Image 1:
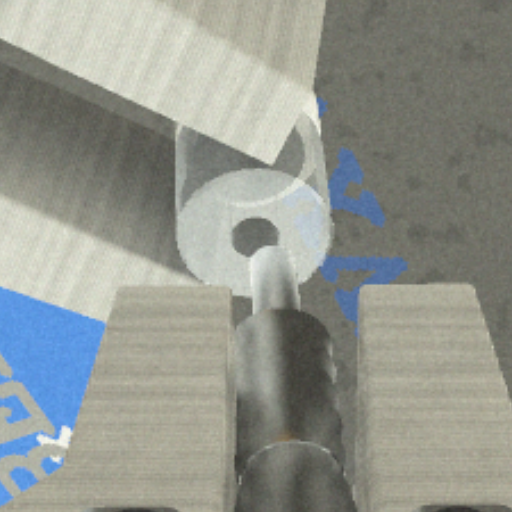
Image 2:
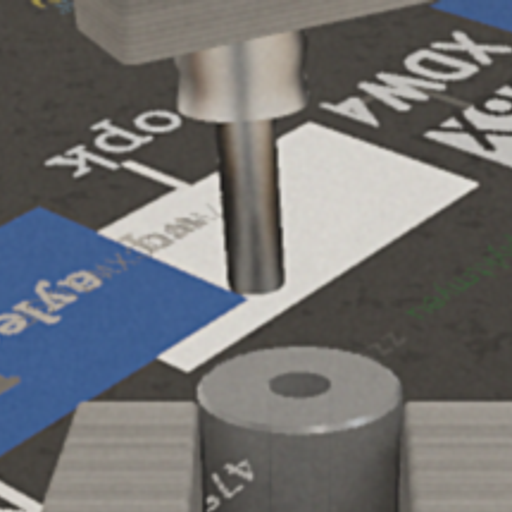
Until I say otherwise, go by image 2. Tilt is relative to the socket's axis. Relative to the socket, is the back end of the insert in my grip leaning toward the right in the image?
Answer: No

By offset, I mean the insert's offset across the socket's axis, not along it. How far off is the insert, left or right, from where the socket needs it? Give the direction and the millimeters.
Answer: 3.1 mm left

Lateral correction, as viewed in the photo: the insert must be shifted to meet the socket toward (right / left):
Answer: Right

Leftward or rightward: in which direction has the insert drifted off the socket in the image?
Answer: Leftward
